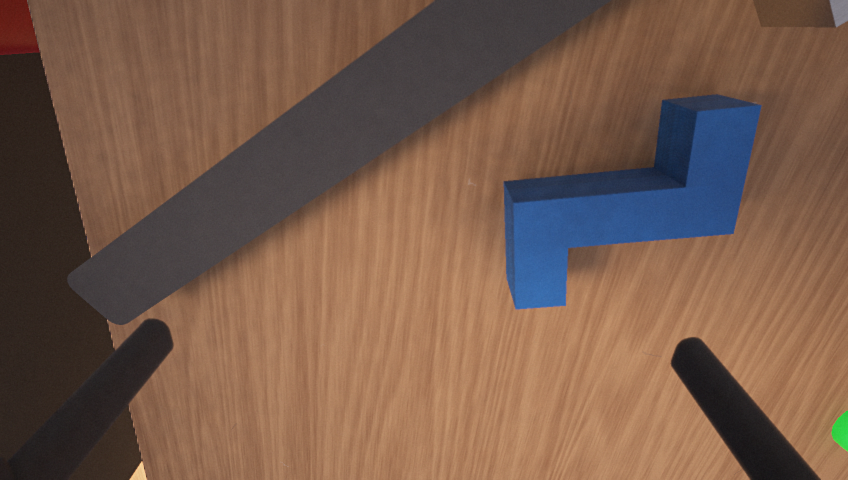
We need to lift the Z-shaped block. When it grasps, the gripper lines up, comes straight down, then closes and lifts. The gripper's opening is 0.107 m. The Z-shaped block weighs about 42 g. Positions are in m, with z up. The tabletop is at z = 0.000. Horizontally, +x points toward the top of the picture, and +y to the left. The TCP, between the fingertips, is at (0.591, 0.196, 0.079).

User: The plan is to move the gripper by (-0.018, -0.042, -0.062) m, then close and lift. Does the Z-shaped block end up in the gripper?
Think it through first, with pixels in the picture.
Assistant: Open fingertips: (394, 265) and (693, 275)
Their height above the table: 0.017 m
Way in: clear.
The fingers overlap it by 0.006 m from their tips.
Width at the pads: 0.018 m
Once gripped, the pads press on it about 10° from head-on.
Weight: about 42 g
Center of mass: (612, 206), 0.033 m horizontally from the middle of where it's gripped
The pads can hold that.
Answer: Yes
